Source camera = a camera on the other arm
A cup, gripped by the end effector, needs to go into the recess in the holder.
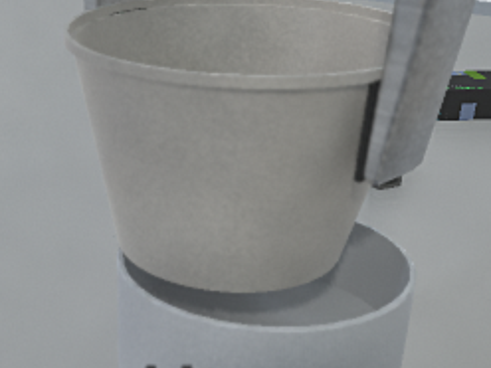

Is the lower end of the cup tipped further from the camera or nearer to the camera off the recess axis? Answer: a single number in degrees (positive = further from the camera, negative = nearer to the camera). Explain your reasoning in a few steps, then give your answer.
If it were straight, the cup would be seen about 65° from end-on
It's seen about 64° from end-on
Its back end leans 65 - 64 = 1° nearer to the camera, so its lower end points further from the camera
Answer: 1
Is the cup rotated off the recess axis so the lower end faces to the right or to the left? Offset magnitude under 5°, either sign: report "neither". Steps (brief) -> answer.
Lower end at (227, 238)
30 mm back along its center line: (238, 109)
If it were straight, that would be at (234, 108)
The difference has a component of 3.5 px to the right
At about 4.84 px/mm, that's 3.5 / 4.84 = 0.7 mm
Its back end leans asin(0.7 / 30) = 1° that way, so its lower end points to the left
Answer: neither
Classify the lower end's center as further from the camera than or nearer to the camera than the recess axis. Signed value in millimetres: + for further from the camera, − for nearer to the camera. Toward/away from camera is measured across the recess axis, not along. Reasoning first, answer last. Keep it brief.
Lower end at (227, 238), recess at (262, 256)
Gap along the axis ≈ 0.8 mm
Pushed straight in, it lands at (227, 242)
Its miss has a component of 11.8 px further from the camera
Scale that way ≈ 1.91 px/mm
Offset = 11.8 / 1.91 = 6.2 mm
Answer: 6.2
